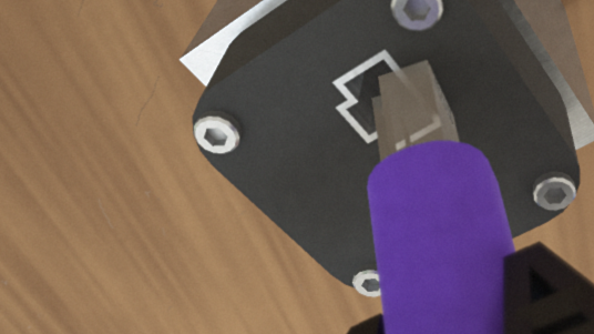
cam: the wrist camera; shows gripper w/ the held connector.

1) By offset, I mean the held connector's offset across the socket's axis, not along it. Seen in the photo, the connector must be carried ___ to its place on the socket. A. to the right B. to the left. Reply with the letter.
B
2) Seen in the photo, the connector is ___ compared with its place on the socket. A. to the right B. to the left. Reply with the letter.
A
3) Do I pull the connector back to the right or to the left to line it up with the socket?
left
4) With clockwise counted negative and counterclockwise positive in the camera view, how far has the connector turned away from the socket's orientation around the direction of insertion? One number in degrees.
-16°
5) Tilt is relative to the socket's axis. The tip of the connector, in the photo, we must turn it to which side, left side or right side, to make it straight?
right
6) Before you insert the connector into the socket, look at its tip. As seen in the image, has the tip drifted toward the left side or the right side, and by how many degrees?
The left side, 12 degrees
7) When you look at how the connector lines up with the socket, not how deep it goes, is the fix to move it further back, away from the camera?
Yes
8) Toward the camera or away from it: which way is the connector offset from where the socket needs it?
Toward
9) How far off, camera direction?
3 mm too close to the camera.
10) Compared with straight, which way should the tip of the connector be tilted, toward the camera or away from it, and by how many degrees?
Away from the camera, 15°
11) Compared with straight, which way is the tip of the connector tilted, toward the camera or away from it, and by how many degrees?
Toward the camera, 15°
